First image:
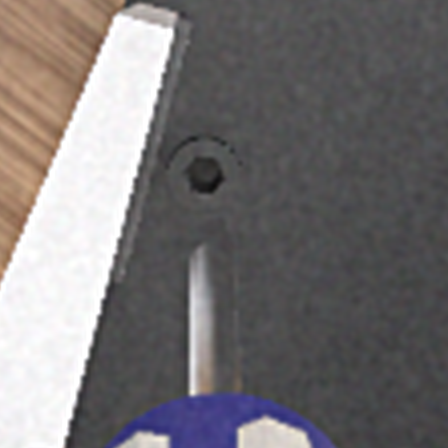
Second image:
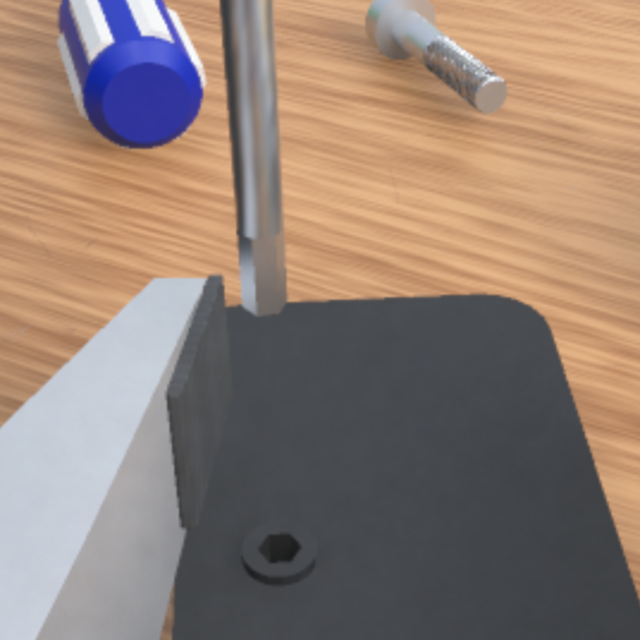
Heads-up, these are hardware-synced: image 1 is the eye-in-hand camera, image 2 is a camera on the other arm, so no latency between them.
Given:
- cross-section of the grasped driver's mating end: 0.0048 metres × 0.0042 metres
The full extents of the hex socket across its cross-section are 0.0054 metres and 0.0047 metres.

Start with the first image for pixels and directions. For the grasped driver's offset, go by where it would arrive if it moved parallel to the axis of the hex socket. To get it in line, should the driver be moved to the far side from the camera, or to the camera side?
To the far side from the camera, 3.1 mm.
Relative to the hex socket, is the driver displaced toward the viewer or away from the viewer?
Toward the viewer
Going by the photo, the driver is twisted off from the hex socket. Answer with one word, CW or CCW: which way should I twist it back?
CW
